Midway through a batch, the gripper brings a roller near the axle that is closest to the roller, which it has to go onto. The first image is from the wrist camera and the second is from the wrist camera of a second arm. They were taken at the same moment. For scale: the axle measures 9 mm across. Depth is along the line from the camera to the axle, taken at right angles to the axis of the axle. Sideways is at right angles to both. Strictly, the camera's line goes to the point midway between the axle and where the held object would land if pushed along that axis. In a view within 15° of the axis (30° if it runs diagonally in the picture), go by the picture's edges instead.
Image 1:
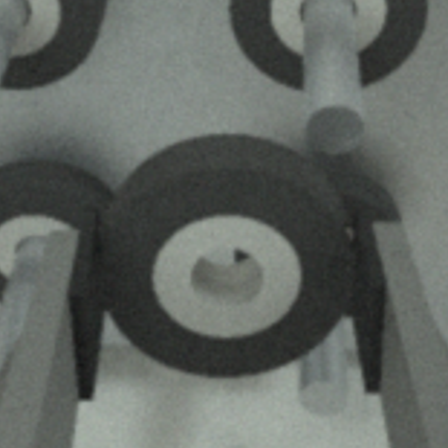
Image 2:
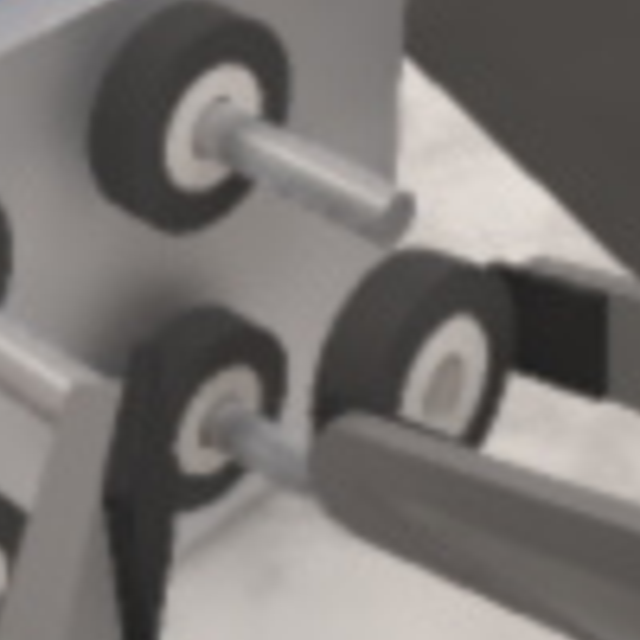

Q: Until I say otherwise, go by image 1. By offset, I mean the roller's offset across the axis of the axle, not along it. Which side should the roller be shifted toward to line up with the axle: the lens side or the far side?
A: the lens side
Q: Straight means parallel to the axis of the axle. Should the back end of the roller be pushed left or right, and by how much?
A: Left, 4°
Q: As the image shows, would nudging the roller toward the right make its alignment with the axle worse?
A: No
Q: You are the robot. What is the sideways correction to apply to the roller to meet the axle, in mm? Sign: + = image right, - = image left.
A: +16.1 mm
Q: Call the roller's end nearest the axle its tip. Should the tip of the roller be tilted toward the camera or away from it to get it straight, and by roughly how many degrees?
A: Toward the camera, 6°
